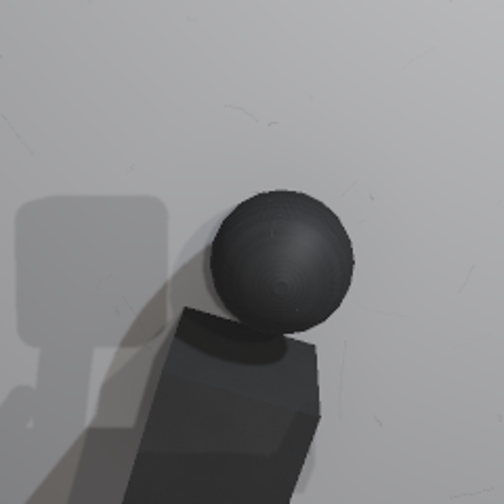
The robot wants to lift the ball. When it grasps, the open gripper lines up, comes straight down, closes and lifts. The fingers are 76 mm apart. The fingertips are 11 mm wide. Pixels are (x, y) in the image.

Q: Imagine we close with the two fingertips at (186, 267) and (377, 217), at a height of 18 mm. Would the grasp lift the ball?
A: Yes.
